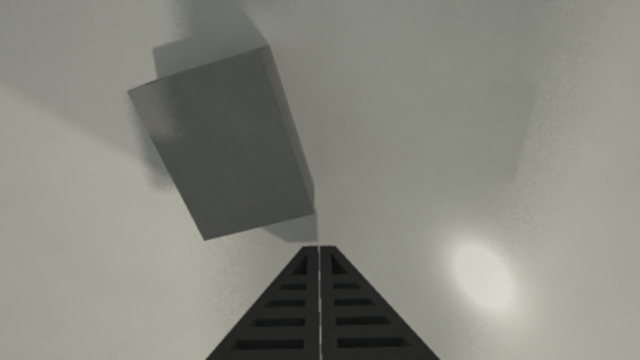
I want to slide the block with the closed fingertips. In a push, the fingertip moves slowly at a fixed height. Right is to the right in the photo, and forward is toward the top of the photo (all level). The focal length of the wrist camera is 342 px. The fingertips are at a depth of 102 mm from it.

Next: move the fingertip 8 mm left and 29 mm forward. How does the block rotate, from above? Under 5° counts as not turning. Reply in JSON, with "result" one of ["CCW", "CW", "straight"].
{"result": "CCW"}
